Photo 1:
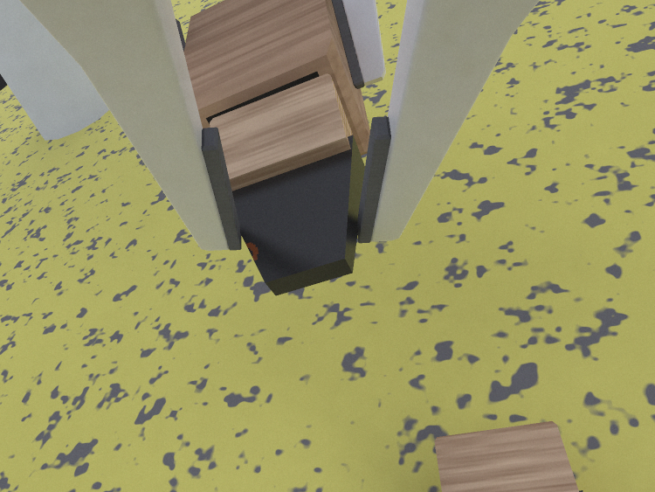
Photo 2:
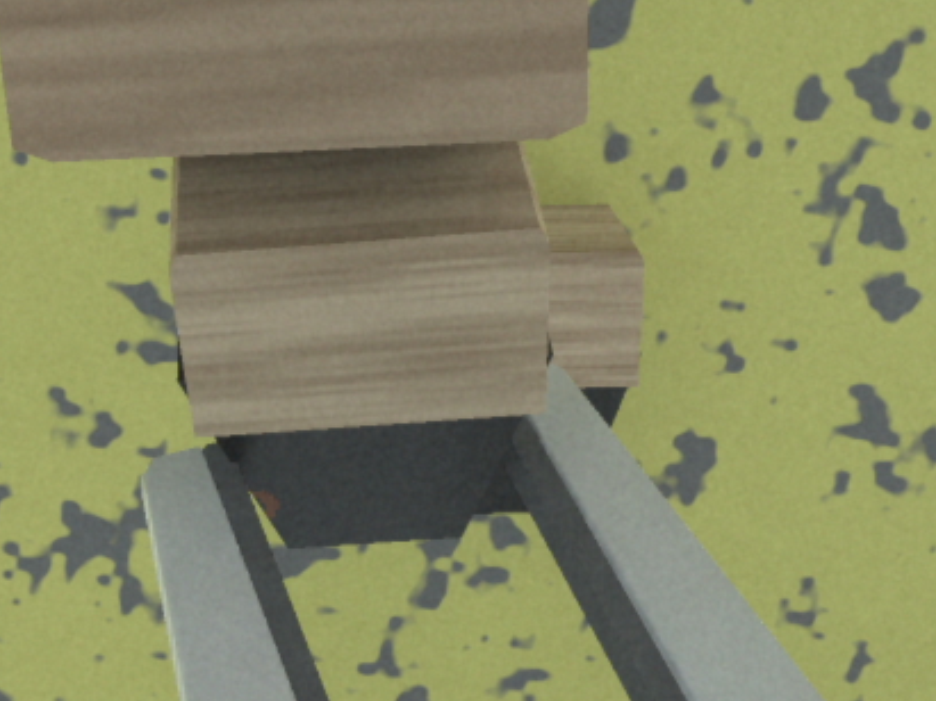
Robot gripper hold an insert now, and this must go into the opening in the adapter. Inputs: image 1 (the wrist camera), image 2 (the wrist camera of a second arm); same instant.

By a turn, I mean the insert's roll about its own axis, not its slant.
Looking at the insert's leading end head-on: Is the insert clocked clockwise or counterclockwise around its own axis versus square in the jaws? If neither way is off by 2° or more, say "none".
Clockwise
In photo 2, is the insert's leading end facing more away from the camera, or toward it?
Toward
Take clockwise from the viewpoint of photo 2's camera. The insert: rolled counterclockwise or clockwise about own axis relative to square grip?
Clockwise
